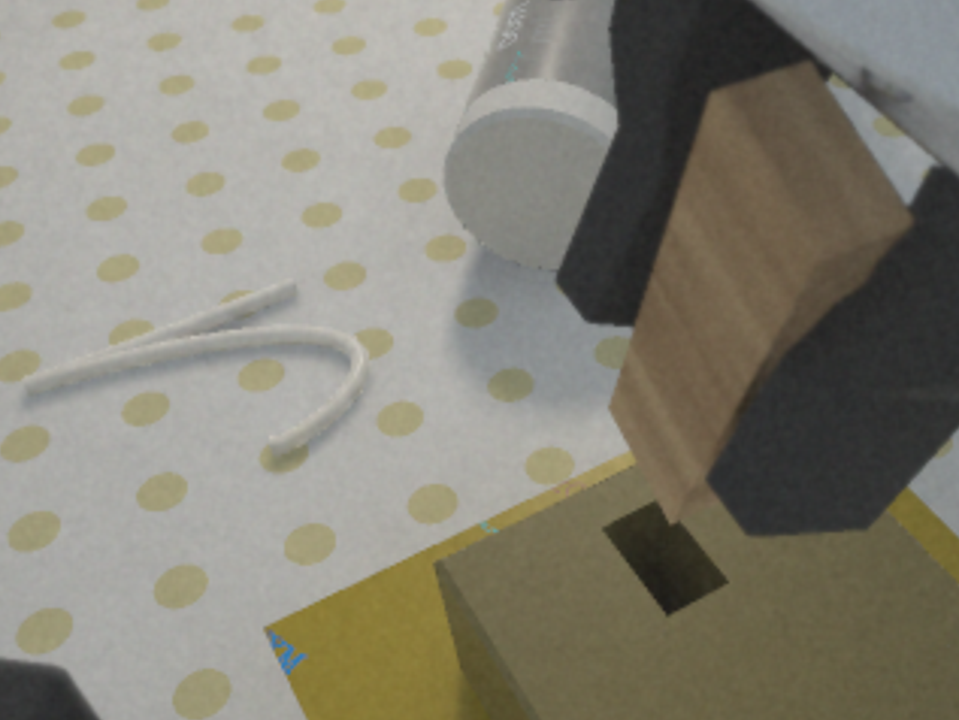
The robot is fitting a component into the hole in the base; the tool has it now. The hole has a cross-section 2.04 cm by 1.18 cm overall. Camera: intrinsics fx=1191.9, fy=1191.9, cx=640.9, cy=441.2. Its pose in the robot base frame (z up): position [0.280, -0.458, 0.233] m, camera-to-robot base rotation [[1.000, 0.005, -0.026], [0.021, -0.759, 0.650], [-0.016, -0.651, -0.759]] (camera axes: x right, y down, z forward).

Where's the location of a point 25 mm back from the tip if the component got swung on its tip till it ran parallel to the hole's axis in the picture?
(671,329)
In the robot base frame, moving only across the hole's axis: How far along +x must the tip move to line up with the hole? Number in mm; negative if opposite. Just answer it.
-1.0
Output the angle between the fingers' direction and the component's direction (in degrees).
35
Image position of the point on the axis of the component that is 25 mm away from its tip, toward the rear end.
(707,377)
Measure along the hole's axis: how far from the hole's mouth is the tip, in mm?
26.8 mm
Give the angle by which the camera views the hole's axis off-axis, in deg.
35
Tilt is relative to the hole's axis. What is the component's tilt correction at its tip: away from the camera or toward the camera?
The tip needs 17° toward the camera.
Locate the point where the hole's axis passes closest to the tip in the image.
(663,448)
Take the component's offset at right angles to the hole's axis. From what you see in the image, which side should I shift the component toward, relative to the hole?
The left
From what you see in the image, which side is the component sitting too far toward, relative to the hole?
The right
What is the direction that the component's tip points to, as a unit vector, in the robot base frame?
[-0.18, 0.29, -0.94]
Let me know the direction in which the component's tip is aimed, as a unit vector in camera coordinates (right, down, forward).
[-0.16, 0.39, 0.91]
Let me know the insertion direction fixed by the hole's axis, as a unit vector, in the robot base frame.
[0.00, 0.00, -1.00]
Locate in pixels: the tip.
(671,453)
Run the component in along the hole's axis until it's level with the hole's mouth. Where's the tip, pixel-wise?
(670,560)
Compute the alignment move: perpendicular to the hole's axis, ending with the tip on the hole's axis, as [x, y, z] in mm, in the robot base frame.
[-1.0, 1.1, 0.0]
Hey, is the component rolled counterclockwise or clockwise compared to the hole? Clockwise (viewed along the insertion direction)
Clockwise
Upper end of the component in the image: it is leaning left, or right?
right
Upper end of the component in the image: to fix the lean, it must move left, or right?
left
